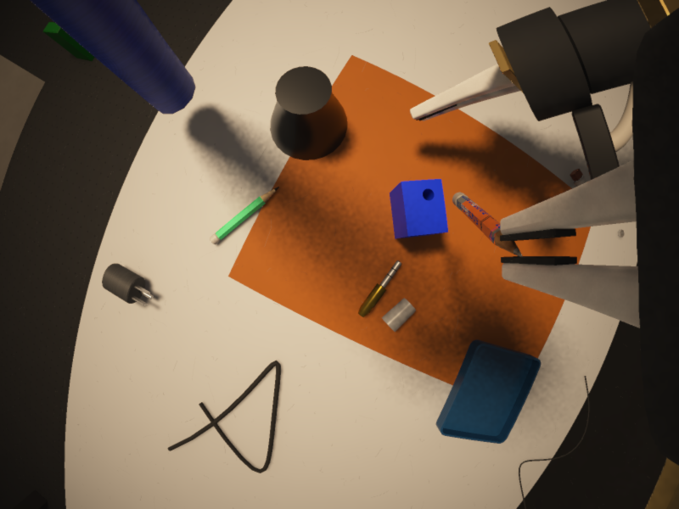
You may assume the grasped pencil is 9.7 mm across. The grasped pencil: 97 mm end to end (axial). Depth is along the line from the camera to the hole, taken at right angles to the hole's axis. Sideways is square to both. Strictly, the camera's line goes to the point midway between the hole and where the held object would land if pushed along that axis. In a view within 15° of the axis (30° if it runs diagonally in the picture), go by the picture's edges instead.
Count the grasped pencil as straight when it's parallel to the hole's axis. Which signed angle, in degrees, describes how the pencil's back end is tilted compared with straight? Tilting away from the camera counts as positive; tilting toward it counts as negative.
-16°
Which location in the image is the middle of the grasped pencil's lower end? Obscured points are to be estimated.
(458, 199)
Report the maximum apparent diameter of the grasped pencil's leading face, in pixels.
11 px
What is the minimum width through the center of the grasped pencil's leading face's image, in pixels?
11 px
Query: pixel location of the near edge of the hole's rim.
(423, 197)
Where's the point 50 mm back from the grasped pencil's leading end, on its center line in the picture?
(484, 221)
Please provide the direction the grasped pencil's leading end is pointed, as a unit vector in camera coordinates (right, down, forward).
[0.08, -0.38, 0.92]
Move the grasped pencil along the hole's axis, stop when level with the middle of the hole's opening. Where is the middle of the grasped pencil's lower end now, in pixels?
(429, 210)
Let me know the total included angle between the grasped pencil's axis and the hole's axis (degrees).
23°
